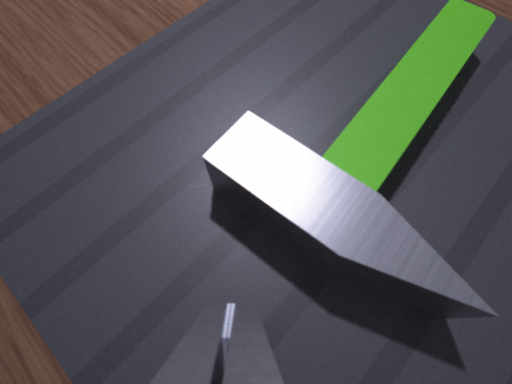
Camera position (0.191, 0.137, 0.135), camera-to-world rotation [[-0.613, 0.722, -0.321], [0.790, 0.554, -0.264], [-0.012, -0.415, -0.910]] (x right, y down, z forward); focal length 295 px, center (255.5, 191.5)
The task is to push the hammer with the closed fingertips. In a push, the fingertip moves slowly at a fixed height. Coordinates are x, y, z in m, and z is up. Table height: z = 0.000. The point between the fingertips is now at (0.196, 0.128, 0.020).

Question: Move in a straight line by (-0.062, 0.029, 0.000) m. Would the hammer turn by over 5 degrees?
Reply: Yes
